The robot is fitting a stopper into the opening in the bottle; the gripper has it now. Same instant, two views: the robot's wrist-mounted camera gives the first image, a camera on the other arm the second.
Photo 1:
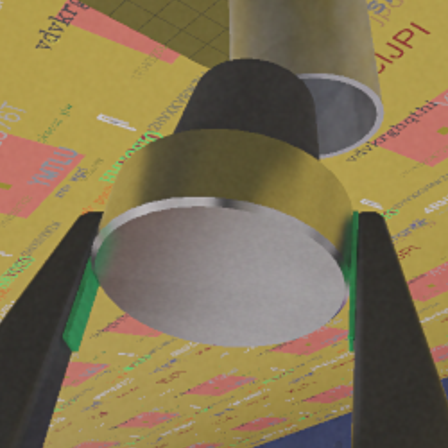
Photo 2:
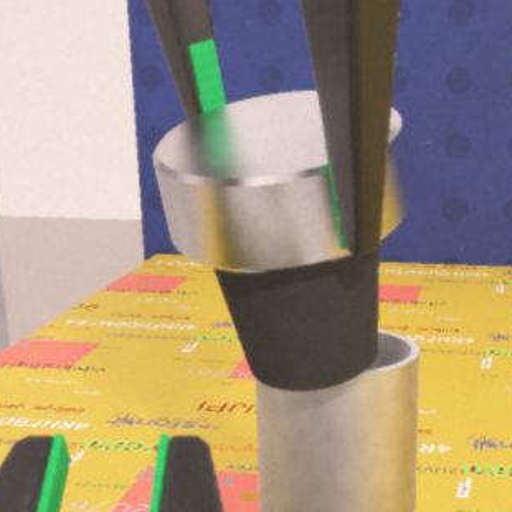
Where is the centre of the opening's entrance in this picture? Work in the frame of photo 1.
x=309, y=120
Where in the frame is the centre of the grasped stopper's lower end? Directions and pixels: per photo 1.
x=255, y=106
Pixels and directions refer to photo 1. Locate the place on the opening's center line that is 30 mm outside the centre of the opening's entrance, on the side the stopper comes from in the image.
x=320, y=236
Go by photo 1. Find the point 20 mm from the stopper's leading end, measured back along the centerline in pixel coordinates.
x=242, y=174
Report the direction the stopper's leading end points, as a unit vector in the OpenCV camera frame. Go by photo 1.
[0.00, -0.75, 0.66]
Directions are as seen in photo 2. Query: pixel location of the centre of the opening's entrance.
x=336, y=349
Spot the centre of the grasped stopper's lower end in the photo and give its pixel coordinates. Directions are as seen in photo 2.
x=313, y=355
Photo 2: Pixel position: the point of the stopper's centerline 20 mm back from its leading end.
x=298, y=265
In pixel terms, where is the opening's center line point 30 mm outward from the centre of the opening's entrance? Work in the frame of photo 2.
x=336, y=207
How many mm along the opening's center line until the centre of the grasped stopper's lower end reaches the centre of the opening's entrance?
3.5 mm
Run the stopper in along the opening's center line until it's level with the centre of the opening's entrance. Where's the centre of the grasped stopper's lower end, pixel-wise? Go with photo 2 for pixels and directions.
x=313, y=372
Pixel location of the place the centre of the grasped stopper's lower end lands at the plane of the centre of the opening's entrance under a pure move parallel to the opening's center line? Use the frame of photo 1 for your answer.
x=254, y=93
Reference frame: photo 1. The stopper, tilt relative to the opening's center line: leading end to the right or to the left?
Right
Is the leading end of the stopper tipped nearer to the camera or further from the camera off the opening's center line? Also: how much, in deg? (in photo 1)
13° further
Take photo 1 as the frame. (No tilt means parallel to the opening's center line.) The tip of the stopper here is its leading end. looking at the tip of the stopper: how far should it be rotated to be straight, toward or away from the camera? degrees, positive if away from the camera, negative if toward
-13°
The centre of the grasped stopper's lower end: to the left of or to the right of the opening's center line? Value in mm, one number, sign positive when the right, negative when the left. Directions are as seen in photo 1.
-11.8
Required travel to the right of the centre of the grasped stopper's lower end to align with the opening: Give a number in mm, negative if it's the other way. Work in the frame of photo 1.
11.8
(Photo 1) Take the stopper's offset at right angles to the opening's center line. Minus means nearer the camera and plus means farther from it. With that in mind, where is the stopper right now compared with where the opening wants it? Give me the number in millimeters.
-11.6 mm
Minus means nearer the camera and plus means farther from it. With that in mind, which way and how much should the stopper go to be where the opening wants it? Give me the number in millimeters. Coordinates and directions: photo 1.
+11.6 mm
